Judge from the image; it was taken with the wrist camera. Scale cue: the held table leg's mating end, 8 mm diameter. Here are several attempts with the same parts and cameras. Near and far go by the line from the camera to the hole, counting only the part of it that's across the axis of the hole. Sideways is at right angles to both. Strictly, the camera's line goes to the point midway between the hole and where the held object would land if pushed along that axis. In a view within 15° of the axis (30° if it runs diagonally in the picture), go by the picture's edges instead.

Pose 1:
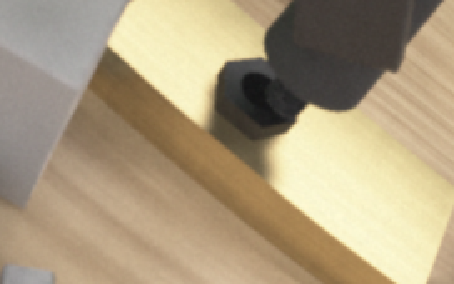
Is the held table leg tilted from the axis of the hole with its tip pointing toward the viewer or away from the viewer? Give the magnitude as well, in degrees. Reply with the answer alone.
Toward, 3.3°
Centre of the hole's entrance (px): (262, 90)
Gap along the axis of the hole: 1.2 mm

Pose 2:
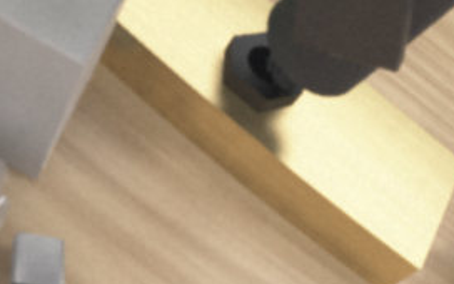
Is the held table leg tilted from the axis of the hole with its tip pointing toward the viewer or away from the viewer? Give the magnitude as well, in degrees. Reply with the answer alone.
Away, 5.5°
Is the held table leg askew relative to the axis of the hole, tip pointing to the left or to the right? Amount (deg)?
Left, 8.1°
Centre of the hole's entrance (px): (268, 64)
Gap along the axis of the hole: 0.8 mm

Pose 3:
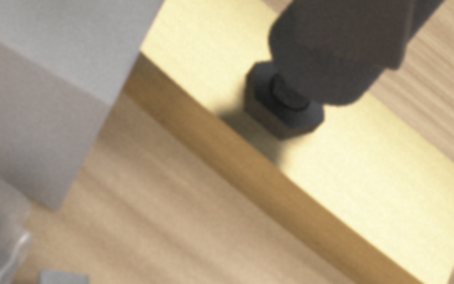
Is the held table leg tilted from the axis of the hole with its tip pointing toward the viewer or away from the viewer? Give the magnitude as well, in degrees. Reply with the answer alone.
0.0°
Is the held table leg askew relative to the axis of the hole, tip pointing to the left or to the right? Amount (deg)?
0.0°
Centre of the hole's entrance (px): (290, 91)
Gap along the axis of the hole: 0.2 mm
